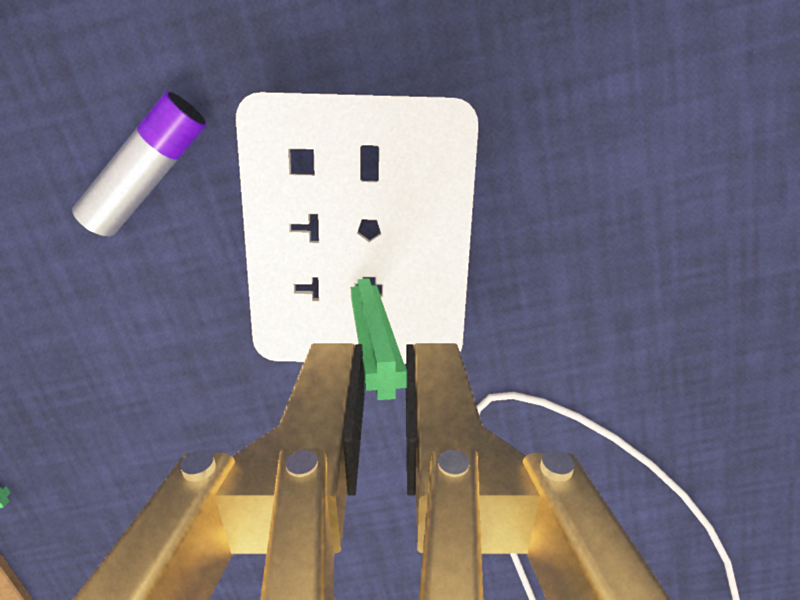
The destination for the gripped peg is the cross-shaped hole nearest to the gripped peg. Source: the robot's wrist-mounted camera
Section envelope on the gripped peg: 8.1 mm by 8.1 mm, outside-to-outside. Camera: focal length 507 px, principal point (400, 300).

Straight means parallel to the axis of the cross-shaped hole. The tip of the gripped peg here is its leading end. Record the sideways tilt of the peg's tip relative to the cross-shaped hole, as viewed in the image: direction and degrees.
Left, 8°

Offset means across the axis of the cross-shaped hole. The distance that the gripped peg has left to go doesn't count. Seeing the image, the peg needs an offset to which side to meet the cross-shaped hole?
The right

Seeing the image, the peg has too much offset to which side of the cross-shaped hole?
The left

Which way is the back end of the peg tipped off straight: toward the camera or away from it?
The back end is tipped toward the camera.
